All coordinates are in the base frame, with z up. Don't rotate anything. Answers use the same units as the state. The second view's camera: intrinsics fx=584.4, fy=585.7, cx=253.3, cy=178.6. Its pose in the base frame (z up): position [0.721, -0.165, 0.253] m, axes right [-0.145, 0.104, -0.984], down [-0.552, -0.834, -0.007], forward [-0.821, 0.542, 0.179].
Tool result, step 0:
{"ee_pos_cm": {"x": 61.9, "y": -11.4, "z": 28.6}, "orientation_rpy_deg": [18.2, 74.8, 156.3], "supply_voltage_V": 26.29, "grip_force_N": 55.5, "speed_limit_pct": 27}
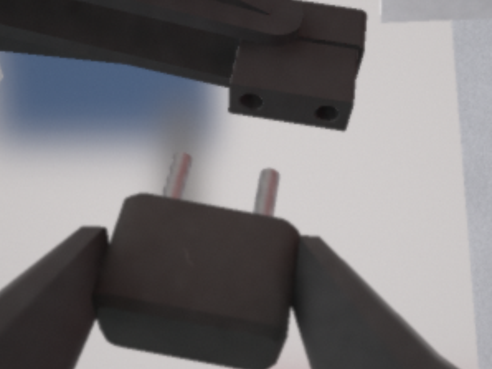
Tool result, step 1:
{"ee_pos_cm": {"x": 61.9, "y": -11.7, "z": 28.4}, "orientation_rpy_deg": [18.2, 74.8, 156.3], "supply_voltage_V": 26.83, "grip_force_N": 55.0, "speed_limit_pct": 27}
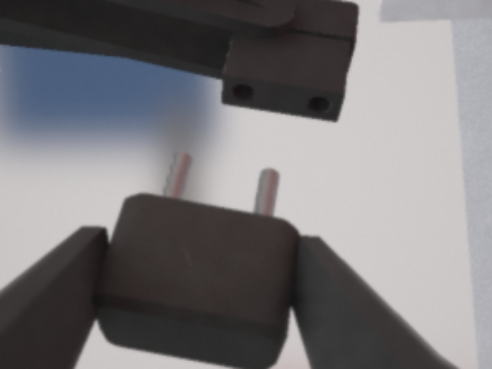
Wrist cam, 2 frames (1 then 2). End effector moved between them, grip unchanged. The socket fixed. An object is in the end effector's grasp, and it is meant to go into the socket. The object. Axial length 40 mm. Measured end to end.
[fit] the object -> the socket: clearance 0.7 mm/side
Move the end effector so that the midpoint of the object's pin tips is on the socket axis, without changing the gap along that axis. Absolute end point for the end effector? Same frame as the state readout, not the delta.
{"x": 60.9, "y": -11.7, "z": 27.7}
